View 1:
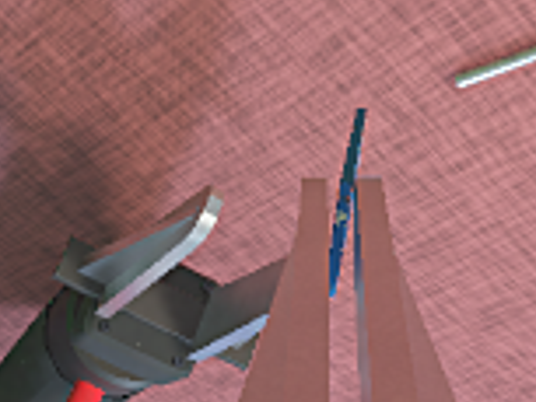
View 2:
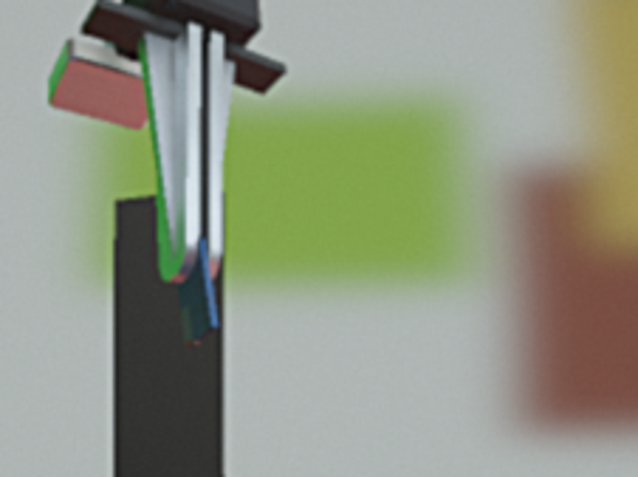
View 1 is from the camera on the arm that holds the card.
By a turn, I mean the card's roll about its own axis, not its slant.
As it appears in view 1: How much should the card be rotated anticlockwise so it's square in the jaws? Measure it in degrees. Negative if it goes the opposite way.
7
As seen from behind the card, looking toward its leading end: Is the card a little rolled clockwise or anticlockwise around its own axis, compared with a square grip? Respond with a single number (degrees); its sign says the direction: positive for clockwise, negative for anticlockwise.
7
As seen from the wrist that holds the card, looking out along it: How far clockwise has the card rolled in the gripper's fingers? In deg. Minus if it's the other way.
7
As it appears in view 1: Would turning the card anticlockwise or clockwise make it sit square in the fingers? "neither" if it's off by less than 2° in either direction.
anticlockwise
